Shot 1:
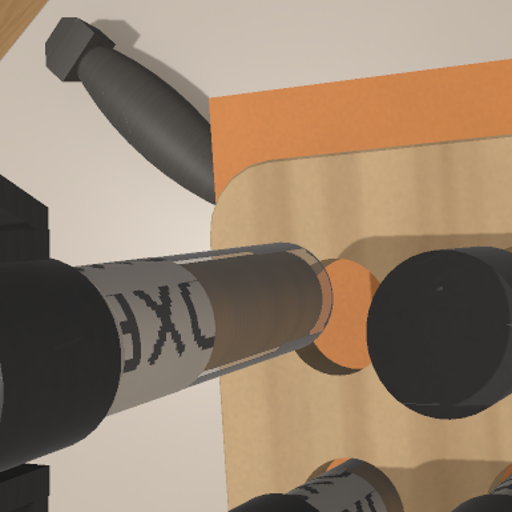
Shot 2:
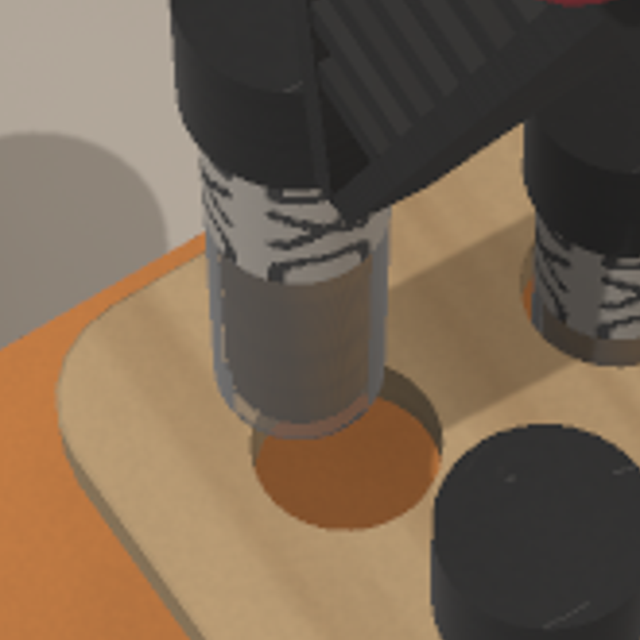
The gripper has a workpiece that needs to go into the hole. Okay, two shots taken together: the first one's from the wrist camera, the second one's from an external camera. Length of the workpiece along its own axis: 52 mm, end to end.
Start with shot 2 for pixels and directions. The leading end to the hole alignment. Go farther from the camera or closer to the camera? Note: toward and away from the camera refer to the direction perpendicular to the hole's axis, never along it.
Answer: closer
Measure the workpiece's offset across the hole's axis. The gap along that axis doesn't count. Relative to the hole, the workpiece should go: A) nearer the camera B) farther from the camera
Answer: A
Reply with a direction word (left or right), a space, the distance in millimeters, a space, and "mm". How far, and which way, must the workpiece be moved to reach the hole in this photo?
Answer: right 3.3 mm
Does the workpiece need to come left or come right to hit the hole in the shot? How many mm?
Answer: Right, 3.3 mm
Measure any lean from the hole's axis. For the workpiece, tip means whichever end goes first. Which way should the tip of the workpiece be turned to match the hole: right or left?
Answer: Right
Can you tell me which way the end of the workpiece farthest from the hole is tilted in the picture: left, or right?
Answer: Right
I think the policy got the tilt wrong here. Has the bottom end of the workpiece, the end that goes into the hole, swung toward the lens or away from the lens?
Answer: away
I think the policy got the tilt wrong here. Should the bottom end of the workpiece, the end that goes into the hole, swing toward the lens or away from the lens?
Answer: toward
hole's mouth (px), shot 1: (336, 316)
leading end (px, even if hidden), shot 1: (287, 295)
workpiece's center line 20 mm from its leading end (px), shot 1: (189, 318)
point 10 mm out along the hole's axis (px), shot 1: (298, 325)
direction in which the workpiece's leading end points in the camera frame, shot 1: [0.27, -0.04, 0.96]
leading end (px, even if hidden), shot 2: (299, 368)
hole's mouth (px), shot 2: (346, 444)
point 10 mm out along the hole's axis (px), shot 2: (344, 384)
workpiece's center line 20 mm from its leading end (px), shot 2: (297, 240)
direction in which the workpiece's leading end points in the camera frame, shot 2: [-0.02, 0.35, 0.94]
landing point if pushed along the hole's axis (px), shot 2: (303, 422)
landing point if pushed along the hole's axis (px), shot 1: (322, 290)
